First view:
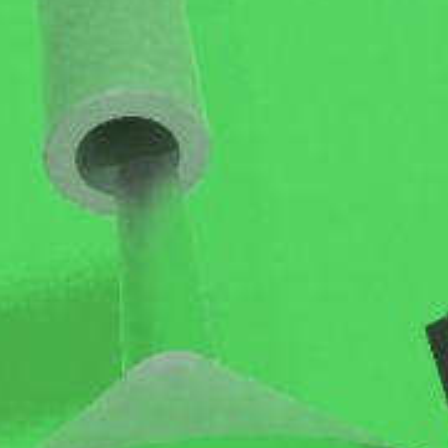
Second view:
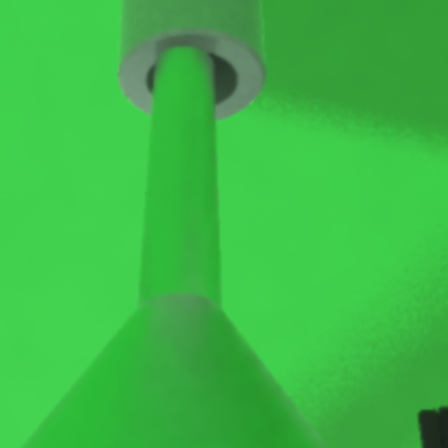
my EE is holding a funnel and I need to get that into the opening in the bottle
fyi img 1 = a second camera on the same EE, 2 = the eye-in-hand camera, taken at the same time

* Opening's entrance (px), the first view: [127, 157]
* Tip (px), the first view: [147, 182]
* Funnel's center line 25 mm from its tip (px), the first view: [175, 403]
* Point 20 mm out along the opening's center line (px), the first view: [147, 342]
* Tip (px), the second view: [184, 64]
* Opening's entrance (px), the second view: [192, 80]
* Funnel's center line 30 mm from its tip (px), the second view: [178, 396]
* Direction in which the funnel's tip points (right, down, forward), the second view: [0.02, -0.79, 0.62]
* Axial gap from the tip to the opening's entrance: 0 mm
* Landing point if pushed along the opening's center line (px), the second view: [184, 61]
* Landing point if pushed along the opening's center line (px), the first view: [146, 179]

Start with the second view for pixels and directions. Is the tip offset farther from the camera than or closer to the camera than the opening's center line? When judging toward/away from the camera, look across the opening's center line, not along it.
Closer

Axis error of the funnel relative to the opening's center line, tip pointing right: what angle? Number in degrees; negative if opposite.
1

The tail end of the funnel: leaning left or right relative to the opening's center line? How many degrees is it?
Left, 1 deg

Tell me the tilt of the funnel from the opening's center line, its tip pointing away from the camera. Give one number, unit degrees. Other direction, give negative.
-4

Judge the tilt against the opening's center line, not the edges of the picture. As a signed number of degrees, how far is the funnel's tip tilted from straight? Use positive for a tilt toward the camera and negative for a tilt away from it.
+4°

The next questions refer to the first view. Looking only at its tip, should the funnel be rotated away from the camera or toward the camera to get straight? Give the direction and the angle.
Toward the camera, 5°

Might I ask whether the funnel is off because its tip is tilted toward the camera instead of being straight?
No
